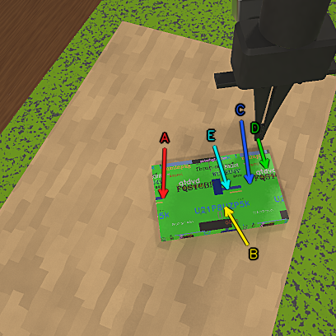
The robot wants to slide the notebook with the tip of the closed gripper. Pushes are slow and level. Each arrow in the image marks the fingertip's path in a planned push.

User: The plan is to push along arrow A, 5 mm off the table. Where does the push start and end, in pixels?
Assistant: From (164, 149) to (163, 196)

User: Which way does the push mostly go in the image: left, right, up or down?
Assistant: down

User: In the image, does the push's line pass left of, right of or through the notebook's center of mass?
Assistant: Left of it

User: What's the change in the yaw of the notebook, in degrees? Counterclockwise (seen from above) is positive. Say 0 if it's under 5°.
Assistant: 22
